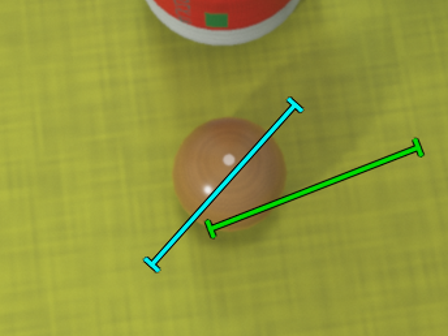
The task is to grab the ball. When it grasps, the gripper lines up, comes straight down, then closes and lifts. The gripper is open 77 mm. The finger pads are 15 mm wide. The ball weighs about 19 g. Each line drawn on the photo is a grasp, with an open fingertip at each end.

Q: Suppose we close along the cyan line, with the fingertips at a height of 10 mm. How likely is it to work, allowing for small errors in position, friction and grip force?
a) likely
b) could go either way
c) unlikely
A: a
